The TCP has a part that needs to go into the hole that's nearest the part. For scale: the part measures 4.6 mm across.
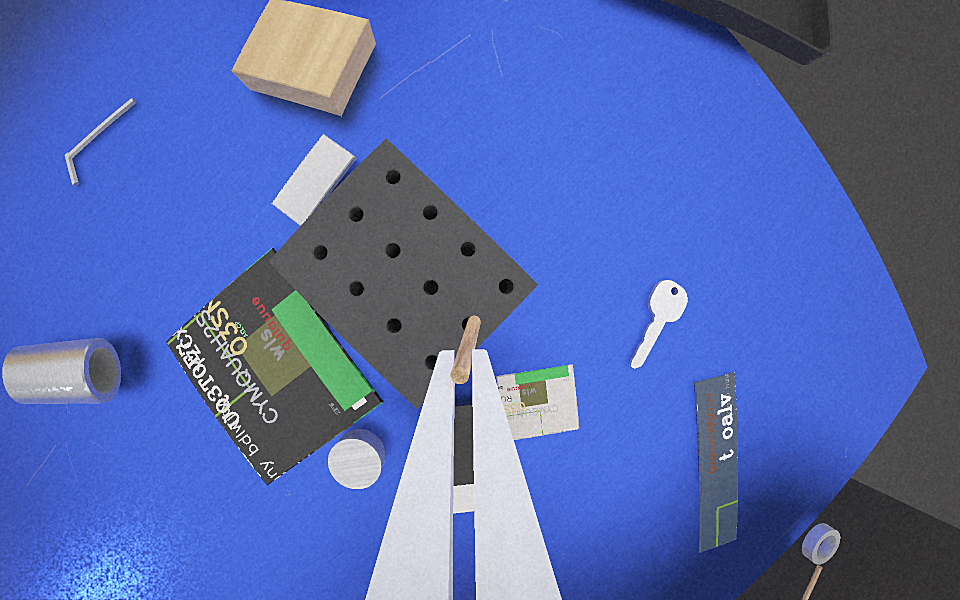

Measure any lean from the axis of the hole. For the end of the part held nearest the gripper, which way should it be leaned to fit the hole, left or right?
right
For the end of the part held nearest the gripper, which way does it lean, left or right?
left
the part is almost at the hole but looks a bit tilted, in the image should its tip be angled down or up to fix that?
its tip should be angled down.
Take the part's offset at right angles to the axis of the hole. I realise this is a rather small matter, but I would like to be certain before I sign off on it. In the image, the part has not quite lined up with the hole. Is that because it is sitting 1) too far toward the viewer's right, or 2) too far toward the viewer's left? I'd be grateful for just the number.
1
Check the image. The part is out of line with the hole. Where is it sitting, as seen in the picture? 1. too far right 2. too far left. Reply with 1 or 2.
1
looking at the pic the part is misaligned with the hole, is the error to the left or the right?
to the right
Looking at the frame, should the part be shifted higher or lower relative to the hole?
Lower
